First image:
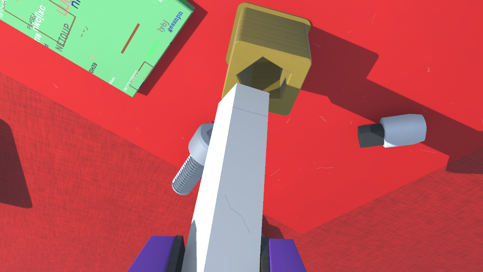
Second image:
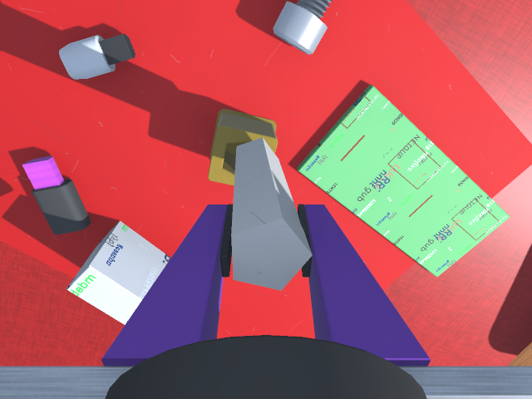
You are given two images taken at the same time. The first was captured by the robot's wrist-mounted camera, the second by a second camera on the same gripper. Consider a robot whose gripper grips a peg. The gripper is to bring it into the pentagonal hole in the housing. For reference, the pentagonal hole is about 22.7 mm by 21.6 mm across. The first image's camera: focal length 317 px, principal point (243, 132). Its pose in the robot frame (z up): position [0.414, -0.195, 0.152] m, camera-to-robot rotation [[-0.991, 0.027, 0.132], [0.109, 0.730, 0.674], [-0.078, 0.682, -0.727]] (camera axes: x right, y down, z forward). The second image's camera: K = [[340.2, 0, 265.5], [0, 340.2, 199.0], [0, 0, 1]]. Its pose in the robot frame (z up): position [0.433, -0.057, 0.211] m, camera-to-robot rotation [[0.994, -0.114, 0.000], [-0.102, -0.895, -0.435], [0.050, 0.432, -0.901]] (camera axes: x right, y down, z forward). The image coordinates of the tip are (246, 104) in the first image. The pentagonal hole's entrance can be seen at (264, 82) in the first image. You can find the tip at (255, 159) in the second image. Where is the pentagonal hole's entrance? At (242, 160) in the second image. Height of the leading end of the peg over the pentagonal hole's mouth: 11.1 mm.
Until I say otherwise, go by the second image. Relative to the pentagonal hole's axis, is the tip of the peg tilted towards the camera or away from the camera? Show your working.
If it were straight, the peg would be seen about 19° from end-on
It's seen about 16° from end-on
Its back end leans 19 - 16 = 3° towards the camera, so its tip points away from the camera
Answer: Away

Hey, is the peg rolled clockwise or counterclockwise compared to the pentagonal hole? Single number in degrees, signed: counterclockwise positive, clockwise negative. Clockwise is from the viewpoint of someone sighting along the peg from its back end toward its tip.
14

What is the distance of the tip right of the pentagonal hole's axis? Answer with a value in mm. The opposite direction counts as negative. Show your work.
Tip at (255, 159), pentagonal hole at (242, 160)
Gap along the axis ≈ 11.1 mm
Pushed straight in, it lands at (255, 152)
Its miss has a component of 13.1 px right
Scale that way ≈ 1.85 px/mm
Offset = 13.1 / 1.85 = 7.1 mm
Answer: 7.1

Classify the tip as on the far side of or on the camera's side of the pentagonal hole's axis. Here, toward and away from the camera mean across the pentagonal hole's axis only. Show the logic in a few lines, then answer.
The second image: tip at (255, 159), pentagonal hole at (242, 160)
The first image: tip at (246, 104), pentagonal hole at (264, 82)
Let g be the gap along the axis, d the offset away from the second image's camera, and s the offset to the right in the second image
s ≈ 7.1 mm
In the second image it looks -0.8 mm out along the axis: 0.33 g + 0.94 d - 0.05 s = -0.8
In the first image it looks 9.7 mm out along the axis: 0.56 g - 0.83 d = 9.7
Solving: g = 10.9 mm, d = -4.3 mm
Answer: Camera's side
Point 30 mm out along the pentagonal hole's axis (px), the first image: (261, 128)
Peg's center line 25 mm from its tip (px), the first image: (240, 149)
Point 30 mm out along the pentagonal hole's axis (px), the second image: (241, 181)
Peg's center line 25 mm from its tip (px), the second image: (257, 175)
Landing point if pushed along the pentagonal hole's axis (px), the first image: (247, 89)
